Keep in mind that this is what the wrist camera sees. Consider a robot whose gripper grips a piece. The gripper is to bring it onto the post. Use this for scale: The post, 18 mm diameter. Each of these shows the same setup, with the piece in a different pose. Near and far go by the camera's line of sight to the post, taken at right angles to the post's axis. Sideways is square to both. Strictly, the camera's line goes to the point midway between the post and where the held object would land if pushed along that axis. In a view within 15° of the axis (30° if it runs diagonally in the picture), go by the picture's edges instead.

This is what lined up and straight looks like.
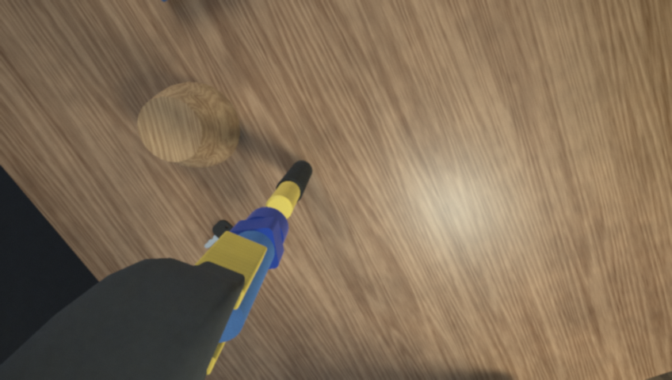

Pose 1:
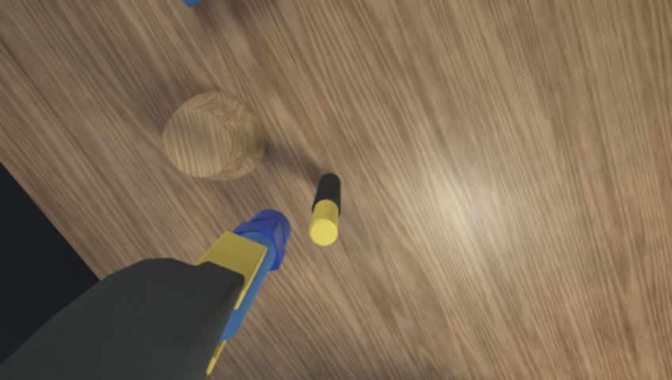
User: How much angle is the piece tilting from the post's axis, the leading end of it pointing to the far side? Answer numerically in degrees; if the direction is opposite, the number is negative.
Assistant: 1

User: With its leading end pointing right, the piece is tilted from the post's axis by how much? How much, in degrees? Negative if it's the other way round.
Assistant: 2

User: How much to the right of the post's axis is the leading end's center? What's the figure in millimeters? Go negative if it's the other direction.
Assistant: -30.0

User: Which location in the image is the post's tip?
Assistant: (322, 233)

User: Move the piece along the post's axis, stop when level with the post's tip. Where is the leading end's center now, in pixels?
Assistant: (275, 221)

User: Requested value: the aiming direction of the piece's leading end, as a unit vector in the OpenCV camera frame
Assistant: [0.05, -0.25, 0.97]

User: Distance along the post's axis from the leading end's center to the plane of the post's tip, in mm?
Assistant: 11.4 mm

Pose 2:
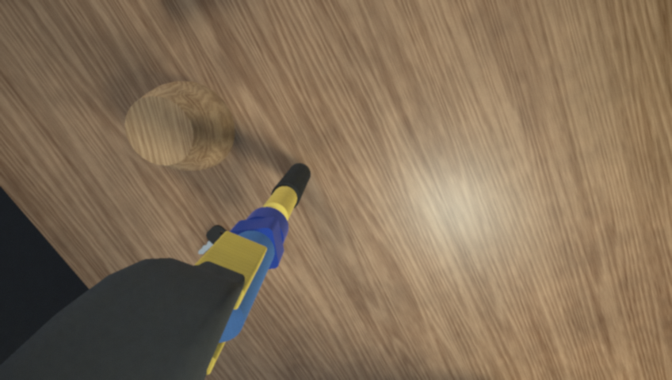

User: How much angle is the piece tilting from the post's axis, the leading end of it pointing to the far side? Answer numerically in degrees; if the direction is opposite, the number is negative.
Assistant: 0

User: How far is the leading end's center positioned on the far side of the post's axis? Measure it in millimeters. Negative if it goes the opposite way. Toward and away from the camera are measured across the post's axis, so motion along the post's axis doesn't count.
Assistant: -0.3

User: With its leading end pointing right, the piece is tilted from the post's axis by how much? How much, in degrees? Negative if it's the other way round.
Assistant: 0

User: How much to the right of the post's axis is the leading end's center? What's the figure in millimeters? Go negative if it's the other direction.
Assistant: 0.2

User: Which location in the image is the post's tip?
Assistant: (273, 217)

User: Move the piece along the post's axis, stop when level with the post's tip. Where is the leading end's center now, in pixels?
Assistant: (273, 216)

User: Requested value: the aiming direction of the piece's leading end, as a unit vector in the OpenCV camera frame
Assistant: [0.02, -0.28, 0.96]

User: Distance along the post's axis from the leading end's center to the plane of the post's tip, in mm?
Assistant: 14.1 mm

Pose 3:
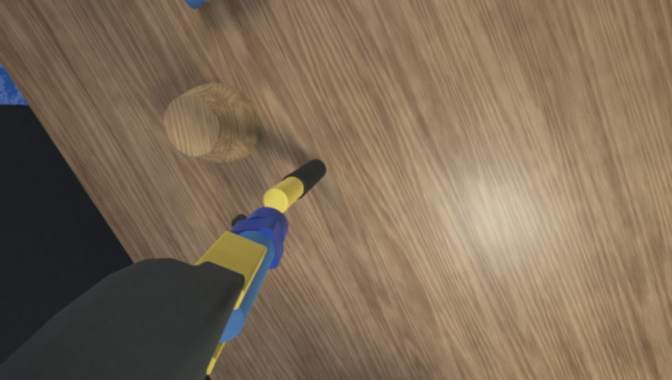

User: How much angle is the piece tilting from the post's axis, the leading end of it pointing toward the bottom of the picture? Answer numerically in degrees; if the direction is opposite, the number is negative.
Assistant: -1

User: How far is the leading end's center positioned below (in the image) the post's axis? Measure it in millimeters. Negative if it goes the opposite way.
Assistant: 4.1

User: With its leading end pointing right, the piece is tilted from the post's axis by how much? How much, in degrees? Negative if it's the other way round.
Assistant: -9

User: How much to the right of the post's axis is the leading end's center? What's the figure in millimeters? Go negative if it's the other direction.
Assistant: 8.0

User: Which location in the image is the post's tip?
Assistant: (274, 202)

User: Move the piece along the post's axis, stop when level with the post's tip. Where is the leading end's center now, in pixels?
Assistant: (286, 208)

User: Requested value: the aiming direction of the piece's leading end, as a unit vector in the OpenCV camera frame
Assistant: [0.02, -0.28, 0.96]

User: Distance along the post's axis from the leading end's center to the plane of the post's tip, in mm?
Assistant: 31.2 mm

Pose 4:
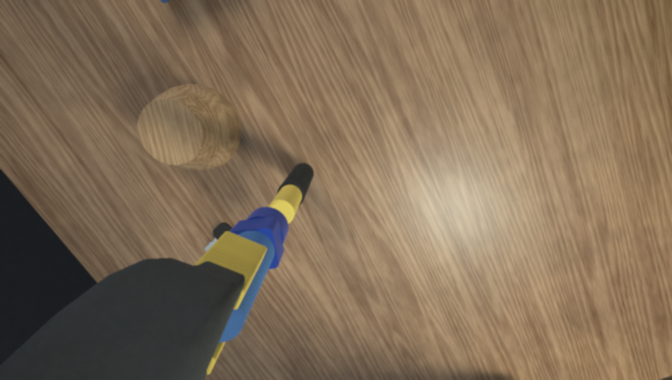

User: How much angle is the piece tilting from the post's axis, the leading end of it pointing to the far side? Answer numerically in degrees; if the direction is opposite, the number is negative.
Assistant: 0

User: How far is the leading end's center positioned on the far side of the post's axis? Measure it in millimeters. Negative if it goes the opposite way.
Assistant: -0.8

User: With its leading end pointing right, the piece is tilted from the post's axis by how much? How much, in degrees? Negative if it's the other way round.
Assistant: 0

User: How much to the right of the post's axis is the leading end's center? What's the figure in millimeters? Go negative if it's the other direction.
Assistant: -2.6

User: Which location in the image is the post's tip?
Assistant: (280, 213)

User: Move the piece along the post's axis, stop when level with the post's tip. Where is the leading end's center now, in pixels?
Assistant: (277, 210)

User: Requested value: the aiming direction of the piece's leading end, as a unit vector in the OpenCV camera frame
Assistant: [0.02, -0.28, 0.96]

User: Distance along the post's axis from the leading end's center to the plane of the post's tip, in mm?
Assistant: 25.2 mm

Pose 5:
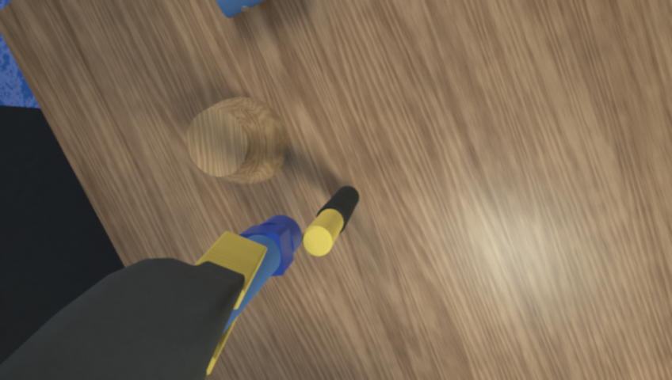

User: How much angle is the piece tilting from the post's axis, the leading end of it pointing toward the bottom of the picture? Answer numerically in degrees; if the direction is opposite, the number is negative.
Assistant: 0

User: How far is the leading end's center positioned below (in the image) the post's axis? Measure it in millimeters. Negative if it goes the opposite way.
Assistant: -3.2

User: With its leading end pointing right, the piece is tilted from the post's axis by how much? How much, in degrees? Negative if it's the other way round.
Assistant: -1

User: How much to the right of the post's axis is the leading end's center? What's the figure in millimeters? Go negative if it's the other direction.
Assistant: -19.7

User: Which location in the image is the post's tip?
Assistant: (316, 242)

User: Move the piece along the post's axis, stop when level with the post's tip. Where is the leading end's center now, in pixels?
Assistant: (282, 234)

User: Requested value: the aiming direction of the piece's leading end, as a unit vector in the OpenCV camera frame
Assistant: [0.18, -0.19, 0.97]

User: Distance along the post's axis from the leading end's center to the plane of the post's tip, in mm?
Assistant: 0.7 mm

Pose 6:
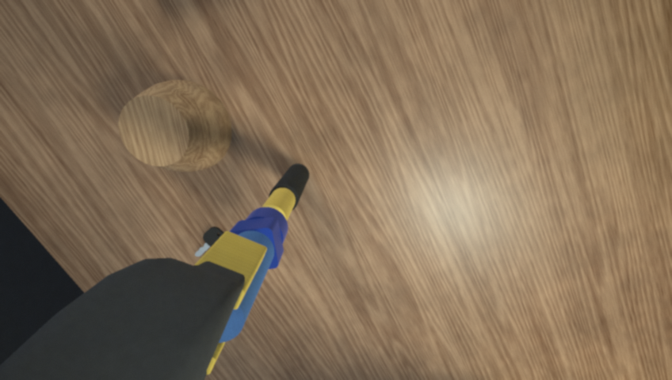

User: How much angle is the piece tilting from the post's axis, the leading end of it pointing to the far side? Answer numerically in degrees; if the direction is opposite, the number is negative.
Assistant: 0

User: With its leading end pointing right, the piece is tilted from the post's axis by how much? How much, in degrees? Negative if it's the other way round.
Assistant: 0

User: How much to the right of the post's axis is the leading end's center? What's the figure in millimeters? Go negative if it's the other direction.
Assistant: 0.2

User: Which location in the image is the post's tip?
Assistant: (270, 220)

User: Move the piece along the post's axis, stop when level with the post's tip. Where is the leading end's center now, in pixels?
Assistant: (270, 220)

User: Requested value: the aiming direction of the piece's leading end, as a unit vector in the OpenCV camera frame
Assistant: [0.01, -0.28, 0.96]

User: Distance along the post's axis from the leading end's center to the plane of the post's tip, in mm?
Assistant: 8.8 mm

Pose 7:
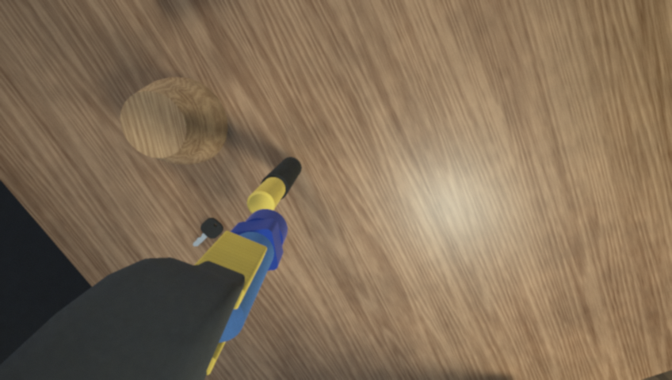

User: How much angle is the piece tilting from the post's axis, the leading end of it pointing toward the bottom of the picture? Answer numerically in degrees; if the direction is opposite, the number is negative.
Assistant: 1

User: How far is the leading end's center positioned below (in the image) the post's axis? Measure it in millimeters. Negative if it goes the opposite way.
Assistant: 5.5

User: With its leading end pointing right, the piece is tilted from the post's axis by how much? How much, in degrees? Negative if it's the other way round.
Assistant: -1

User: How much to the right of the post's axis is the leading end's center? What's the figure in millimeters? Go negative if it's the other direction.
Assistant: 10.1

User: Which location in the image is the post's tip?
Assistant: (260, 205)

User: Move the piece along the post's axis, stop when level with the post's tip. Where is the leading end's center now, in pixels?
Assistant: (276, 213)

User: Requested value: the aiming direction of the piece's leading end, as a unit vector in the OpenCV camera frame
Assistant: [0.01, -0.26, 0.97]

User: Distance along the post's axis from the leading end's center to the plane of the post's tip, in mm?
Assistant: 24.2 mm
